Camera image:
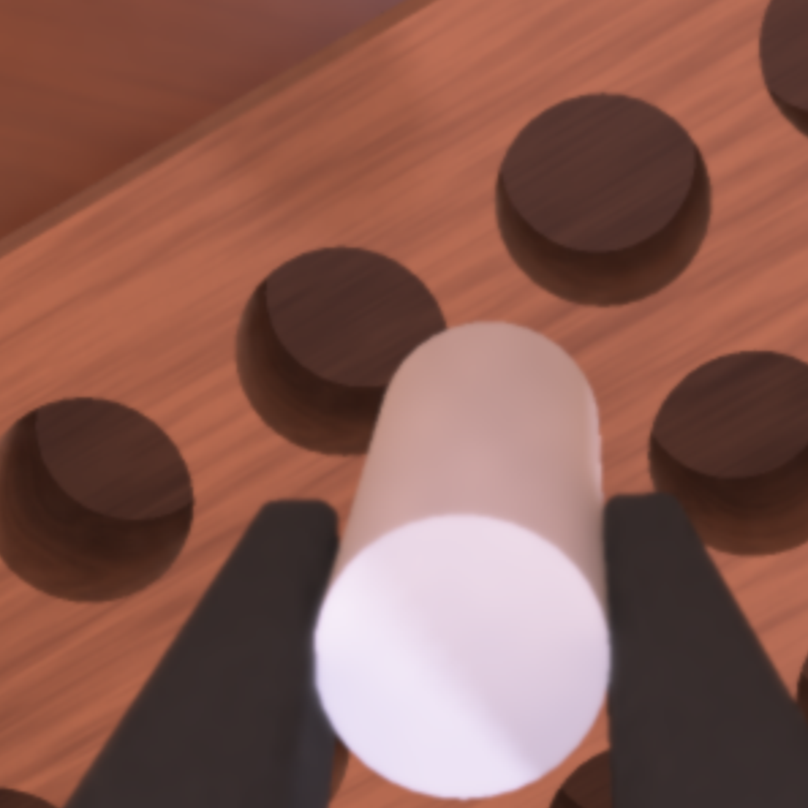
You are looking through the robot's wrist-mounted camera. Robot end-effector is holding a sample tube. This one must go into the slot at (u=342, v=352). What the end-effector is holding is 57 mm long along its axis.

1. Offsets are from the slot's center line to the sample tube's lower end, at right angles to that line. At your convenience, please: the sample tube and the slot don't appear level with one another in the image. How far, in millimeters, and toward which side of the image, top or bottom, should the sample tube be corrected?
Toward the top, 2.0 mm
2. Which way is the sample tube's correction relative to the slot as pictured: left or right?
Left
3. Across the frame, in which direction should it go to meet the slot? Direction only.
left
